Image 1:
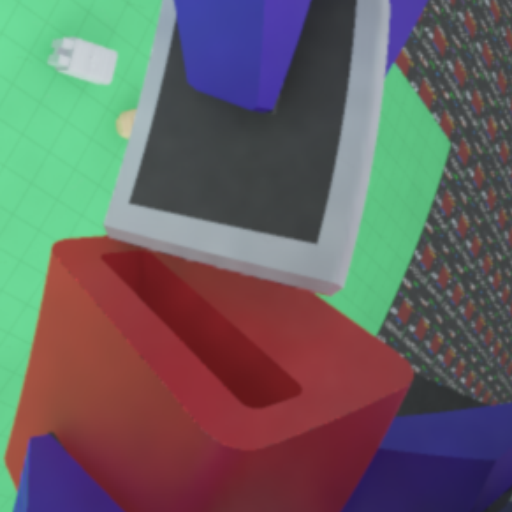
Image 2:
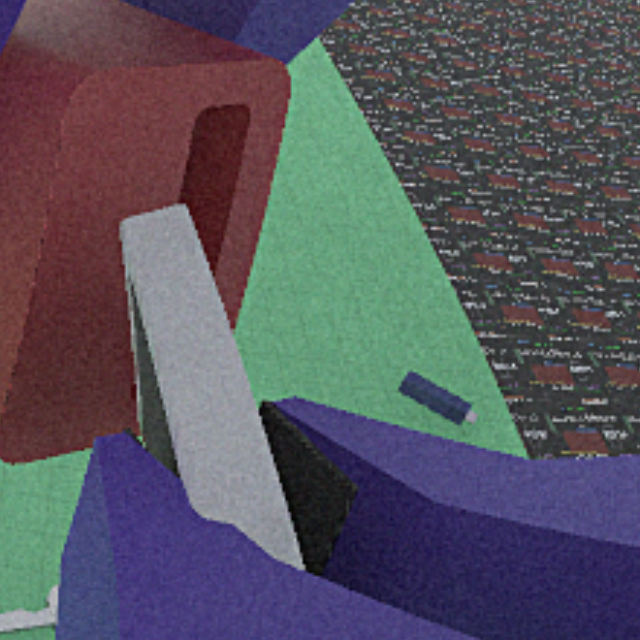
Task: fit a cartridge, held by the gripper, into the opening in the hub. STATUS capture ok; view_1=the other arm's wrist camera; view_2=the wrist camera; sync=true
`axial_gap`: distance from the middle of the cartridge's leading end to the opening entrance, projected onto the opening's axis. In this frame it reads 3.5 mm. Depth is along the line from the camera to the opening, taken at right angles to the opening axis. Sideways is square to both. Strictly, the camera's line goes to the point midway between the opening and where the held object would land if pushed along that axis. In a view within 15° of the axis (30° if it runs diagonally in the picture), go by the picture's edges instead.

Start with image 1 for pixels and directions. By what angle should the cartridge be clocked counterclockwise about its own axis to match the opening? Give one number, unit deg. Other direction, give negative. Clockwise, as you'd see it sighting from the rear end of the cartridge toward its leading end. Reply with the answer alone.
-24

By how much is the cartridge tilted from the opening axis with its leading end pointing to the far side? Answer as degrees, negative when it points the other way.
-26

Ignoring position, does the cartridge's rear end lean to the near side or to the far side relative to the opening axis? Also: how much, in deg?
26° to the far side

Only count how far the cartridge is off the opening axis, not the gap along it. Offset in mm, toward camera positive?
-7.6 mm

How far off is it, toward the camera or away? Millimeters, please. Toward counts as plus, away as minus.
-7.6 mm

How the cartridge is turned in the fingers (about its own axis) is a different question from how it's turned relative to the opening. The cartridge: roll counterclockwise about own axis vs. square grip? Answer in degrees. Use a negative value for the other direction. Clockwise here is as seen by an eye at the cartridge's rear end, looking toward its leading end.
+23

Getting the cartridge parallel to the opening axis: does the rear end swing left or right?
Left

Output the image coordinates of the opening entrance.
(190, 315)

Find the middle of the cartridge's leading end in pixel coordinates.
(214, 266)

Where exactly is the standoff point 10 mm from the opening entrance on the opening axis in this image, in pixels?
(211, 239)

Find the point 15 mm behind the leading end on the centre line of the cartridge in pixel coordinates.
(245, 153)

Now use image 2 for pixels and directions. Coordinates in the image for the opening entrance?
(192, 259)

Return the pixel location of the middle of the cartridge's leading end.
(160, 319)

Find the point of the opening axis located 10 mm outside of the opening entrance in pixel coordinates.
(248, 296)

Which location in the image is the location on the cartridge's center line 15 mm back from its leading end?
(188, 424)

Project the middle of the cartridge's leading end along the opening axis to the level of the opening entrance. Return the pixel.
(142, 305)

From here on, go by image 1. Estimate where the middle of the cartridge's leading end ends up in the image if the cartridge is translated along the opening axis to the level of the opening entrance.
(207, 290)
